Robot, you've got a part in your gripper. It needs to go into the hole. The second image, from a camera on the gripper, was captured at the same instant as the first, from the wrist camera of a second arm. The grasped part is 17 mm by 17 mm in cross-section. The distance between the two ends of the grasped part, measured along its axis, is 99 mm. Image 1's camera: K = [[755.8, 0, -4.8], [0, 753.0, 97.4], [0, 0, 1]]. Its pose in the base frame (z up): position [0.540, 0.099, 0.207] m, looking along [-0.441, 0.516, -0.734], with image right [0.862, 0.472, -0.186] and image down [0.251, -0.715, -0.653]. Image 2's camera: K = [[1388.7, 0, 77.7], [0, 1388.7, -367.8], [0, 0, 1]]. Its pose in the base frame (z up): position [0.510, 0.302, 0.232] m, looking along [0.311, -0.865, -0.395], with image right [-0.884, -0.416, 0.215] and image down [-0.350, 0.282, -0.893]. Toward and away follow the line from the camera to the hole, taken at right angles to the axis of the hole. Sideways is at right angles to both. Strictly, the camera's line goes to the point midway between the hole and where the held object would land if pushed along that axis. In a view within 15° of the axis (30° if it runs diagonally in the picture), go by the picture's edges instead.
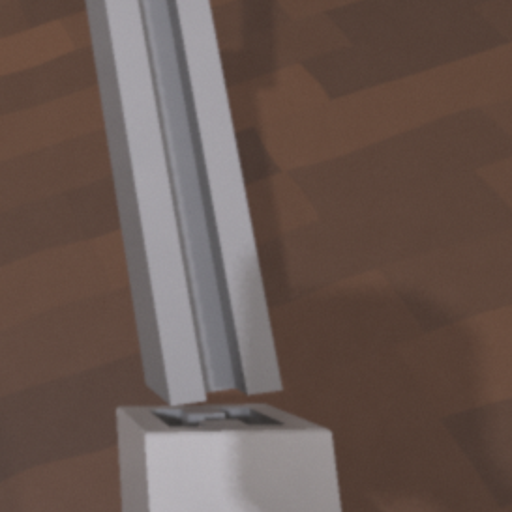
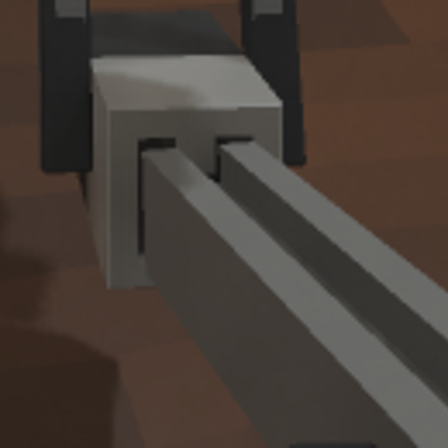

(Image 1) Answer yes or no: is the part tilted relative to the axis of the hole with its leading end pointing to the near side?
no
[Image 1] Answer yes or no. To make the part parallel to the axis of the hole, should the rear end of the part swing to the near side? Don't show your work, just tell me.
no
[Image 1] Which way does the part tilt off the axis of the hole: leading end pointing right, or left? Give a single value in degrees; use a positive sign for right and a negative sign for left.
5
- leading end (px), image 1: [209, 387]
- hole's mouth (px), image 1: [212, 416]
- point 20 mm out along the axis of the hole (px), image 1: [200, 287]
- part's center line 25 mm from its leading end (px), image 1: [182, 230]
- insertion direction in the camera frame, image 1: [0.02, 0.97, -0.25]
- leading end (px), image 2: [200, 206]
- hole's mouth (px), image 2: [195, 196]
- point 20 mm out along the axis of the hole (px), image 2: [221, 250]
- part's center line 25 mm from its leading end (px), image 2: [255, 264]
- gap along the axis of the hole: 4 mm
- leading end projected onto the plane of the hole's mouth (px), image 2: [195, 195]
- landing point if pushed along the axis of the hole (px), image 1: [212, 416]
